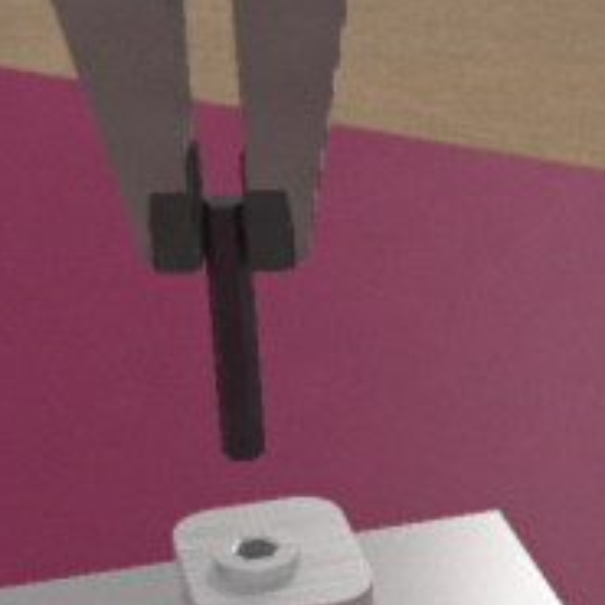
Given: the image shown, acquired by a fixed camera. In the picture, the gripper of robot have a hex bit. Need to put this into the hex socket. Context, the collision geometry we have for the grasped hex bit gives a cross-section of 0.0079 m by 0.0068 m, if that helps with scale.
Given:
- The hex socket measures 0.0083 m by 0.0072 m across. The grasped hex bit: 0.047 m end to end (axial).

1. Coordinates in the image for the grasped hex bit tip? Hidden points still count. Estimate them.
(243, 453)
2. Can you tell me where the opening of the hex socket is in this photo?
(255, 547)
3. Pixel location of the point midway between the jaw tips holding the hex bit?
(227, 261)
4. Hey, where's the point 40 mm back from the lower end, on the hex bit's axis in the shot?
(227, 239)
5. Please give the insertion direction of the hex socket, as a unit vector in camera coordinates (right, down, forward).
[0.05, 0.86, 0.50]
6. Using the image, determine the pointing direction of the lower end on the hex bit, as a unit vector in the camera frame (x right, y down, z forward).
[0.05, 0.86, 0.50]
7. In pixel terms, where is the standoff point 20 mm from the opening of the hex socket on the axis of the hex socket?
(248, 449)
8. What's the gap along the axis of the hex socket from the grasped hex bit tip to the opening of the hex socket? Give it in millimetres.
18.1 mm
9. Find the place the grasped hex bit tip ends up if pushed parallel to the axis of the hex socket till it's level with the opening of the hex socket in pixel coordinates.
(250, 541)
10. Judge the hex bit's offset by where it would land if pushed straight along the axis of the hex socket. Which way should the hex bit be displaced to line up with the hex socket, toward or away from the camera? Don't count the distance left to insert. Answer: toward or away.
toward
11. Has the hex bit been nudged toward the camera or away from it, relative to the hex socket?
Away from it
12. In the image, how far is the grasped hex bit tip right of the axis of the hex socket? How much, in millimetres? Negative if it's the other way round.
-0.8
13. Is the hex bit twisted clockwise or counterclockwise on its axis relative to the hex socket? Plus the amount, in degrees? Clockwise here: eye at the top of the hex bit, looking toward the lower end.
Unclear from this view: probably between 45° clockwise and 10° clockwise. A closer look or another angle would help.
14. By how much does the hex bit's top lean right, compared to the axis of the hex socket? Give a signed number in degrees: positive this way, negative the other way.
0
